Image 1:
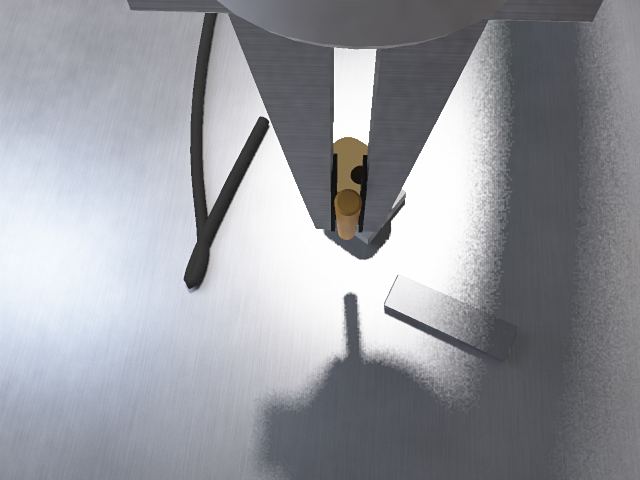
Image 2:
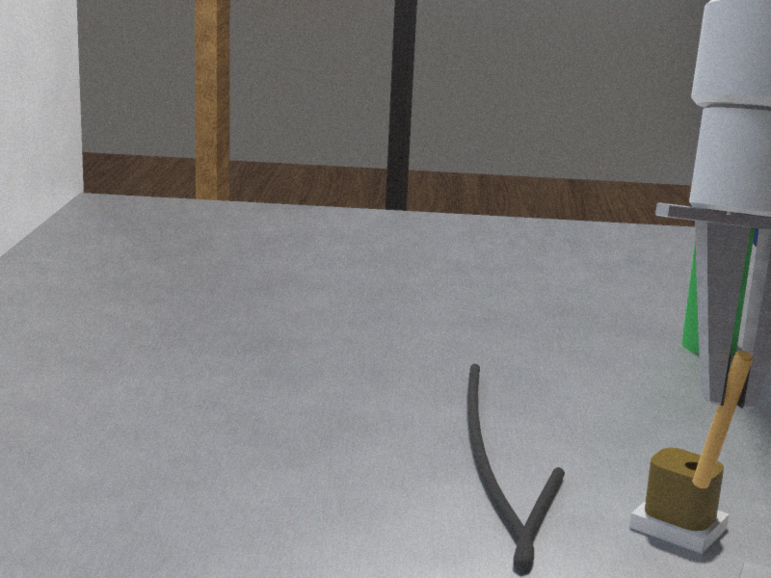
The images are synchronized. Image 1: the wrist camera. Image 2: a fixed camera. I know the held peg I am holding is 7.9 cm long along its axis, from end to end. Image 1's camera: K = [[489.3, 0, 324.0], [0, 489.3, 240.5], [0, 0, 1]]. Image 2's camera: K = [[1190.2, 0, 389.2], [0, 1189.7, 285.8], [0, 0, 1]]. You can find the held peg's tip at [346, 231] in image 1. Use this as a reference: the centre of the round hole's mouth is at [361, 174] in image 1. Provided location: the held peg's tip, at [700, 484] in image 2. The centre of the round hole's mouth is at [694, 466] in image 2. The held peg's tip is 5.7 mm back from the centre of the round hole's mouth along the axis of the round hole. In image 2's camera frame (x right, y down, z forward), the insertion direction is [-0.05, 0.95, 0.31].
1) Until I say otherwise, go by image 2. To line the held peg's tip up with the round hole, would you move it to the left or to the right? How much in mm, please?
3.8 mm left
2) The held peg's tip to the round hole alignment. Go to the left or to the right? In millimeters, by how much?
3.8 mm left
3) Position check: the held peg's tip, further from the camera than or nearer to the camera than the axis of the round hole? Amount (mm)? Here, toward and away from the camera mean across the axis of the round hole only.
31.2 mm nearer
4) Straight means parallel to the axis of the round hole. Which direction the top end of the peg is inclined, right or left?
It is inclined to the right.
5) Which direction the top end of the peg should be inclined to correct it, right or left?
It should be inclined to the left.
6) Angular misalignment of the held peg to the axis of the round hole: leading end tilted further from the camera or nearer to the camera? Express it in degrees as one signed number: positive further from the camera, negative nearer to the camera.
12
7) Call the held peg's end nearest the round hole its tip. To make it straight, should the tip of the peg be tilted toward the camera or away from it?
The tip should be tilted 12° toward the camera.
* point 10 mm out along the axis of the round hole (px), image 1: [360, 164]
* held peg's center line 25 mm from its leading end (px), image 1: [347, 224]
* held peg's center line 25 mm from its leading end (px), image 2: [713, 444]
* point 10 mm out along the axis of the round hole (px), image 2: [697, 448]
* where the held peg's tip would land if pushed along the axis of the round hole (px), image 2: [698, 494]
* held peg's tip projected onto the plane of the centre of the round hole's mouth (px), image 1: [347, 235]
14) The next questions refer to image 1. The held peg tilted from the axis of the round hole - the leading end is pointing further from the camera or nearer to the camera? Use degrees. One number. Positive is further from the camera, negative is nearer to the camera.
15
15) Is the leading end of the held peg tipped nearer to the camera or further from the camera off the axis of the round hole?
further
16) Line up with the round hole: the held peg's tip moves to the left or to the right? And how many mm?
9.7 mm right
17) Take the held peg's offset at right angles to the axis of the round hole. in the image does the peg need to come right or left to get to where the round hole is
right
